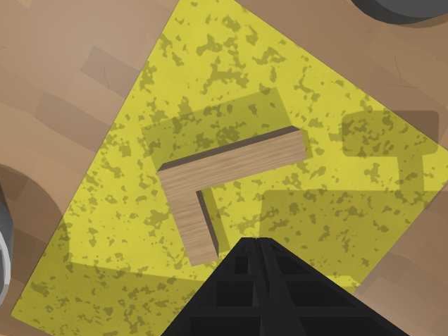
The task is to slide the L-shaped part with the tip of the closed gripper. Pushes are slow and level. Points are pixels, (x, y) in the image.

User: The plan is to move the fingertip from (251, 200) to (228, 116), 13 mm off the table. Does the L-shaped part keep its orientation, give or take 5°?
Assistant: No
